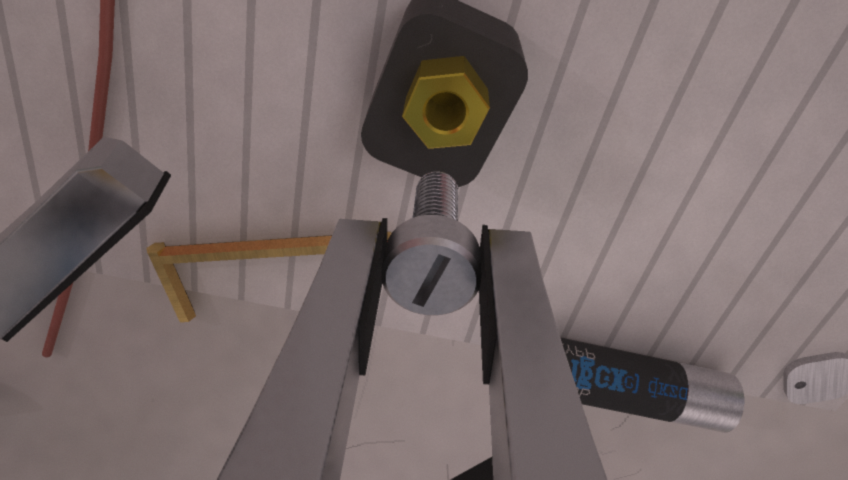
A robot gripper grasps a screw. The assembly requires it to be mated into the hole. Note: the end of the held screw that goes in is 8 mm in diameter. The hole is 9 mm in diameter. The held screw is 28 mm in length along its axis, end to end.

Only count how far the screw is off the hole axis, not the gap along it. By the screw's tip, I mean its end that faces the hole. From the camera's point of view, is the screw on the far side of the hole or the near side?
The far side
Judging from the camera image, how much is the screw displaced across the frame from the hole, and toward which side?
1 mm toward the left
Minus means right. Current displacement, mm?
1 mm
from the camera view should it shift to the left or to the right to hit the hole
to the right
